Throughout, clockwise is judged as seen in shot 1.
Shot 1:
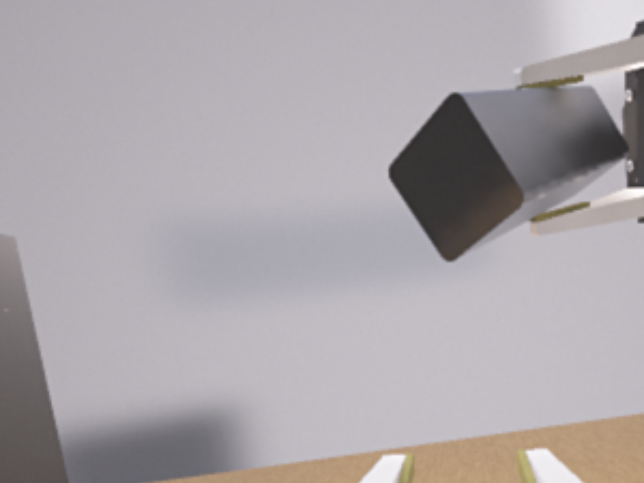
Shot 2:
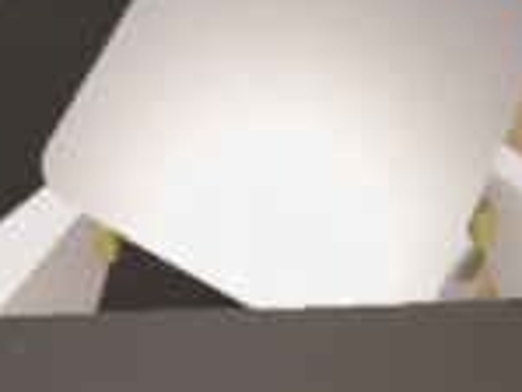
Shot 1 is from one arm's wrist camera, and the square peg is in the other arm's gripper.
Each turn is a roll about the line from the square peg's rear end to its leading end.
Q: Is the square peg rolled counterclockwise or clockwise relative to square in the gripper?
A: Counterclockwise
